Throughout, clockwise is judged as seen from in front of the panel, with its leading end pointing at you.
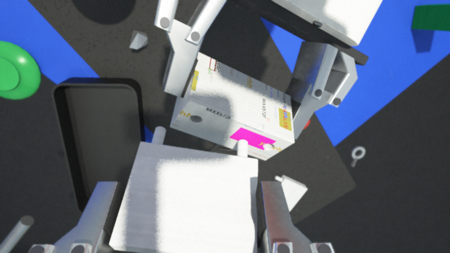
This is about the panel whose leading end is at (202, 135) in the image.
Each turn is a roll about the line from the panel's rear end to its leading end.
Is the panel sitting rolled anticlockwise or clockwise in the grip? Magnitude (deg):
Anticlockwise, 9°
